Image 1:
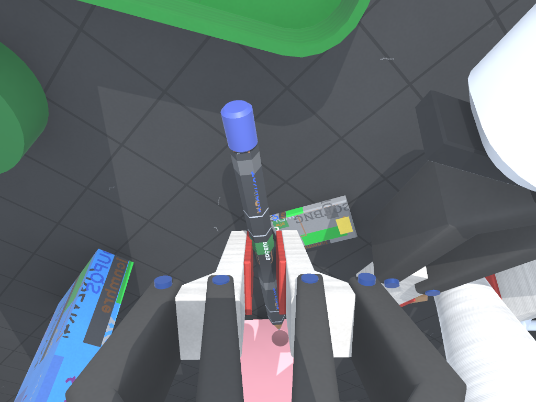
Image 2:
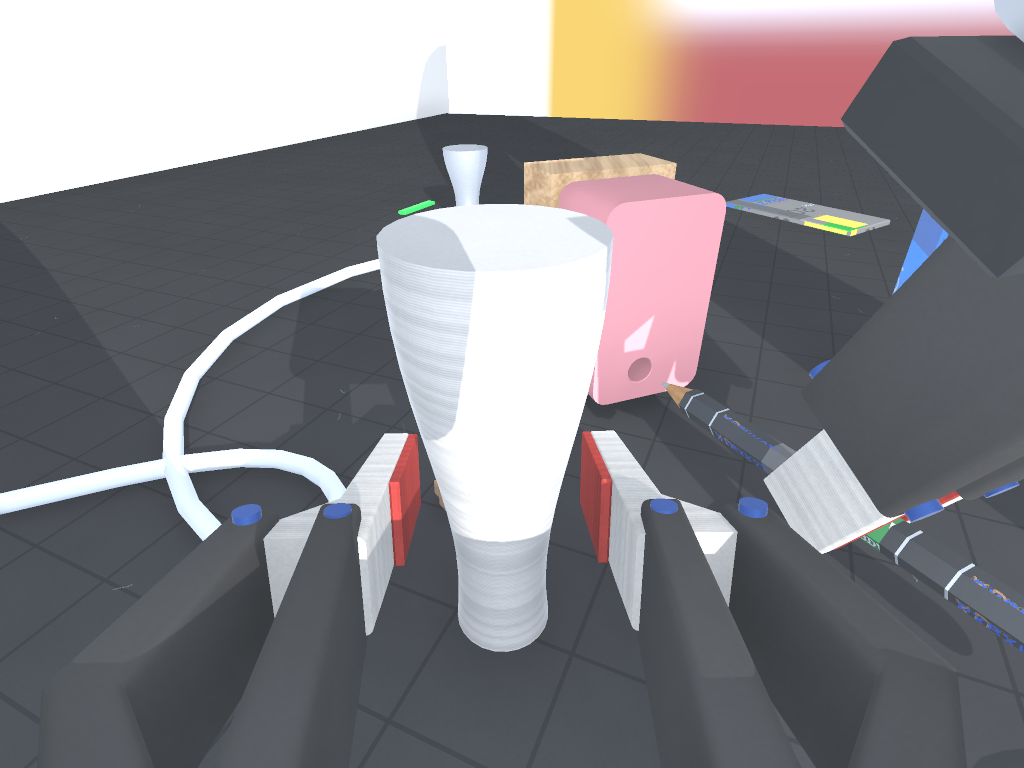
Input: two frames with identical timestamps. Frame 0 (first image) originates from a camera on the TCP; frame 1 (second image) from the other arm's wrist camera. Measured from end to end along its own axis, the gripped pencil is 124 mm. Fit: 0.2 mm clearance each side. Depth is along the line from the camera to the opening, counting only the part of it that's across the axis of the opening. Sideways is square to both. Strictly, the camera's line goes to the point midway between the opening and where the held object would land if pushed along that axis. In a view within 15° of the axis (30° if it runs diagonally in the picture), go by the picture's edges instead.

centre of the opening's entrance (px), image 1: (280, 337)
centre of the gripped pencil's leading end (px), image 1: (279, 329)
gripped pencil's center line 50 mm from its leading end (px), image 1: (268, 271)
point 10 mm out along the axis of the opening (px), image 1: (280, 328)
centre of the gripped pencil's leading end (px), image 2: (663, 383)
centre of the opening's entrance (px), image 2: (640, 370)
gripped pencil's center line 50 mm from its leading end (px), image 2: (799, 474)
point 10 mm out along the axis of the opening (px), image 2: (657, 384)
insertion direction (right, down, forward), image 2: [-0.35, -0.48, 0.81]
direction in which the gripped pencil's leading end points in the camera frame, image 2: [-0.43, -0.44, 0.79]
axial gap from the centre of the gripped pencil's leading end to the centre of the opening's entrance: 11.9 mm
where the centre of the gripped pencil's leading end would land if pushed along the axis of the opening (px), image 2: (642, 366)
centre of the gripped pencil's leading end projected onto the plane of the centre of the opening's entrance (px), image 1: (279, 340)
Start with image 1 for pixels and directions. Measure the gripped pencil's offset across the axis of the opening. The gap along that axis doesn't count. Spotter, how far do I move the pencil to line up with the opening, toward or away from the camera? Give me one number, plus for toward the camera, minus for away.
-1.5 mm
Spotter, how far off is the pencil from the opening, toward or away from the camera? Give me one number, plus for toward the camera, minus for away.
+1.5 mm
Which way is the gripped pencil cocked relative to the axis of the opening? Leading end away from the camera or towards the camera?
away
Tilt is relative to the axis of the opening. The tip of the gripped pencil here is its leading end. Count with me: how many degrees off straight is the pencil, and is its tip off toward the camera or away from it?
2 degrees, away from the camera.
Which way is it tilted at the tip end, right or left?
right
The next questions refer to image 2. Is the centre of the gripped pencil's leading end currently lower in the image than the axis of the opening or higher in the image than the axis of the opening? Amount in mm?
higher, 1.4 mm
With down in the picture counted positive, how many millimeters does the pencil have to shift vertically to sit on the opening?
1.4 mm
